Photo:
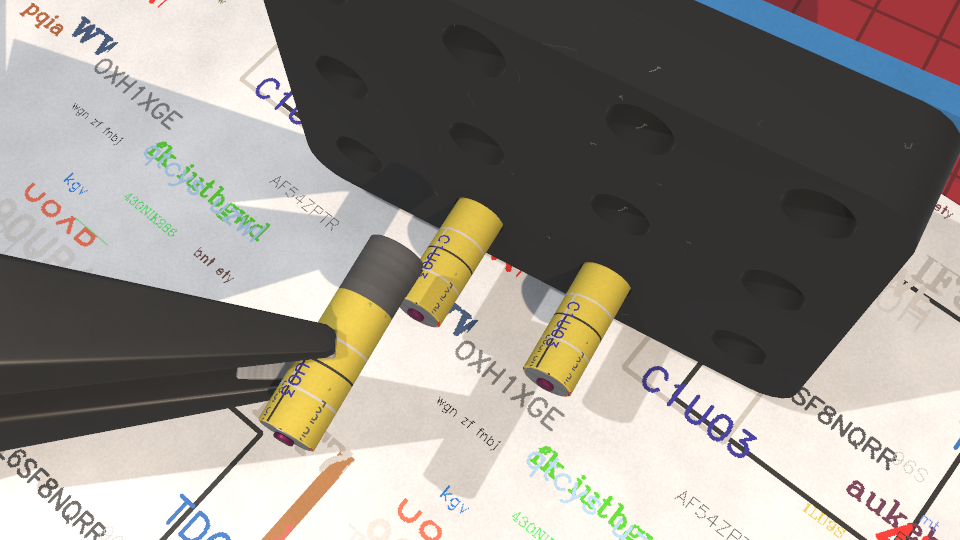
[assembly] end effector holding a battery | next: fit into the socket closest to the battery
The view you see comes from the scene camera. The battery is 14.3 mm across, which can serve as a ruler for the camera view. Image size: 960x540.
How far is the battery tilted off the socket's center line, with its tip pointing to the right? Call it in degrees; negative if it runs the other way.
-2
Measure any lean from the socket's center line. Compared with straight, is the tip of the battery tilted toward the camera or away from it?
The tip is tilted 3° toward the camera.
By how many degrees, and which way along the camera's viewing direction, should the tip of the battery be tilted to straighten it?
3° away from the camera
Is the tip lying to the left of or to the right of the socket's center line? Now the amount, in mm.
Left, 1.8 mm
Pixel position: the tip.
[397, 250]
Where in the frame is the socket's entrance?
[476, 144]
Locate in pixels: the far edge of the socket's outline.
[469, 155]
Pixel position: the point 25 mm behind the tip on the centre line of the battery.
[343, 340]
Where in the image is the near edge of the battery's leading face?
[402, 243]
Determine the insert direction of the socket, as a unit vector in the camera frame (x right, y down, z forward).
[0.50, -0.80, 0.34]
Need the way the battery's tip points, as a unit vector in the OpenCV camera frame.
[0.48, -0.83, 0.30]
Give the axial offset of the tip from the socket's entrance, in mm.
34.0 mm
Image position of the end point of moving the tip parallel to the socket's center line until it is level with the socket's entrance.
[470, 140]
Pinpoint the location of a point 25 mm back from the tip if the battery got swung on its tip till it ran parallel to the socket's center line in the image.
[340, 337]
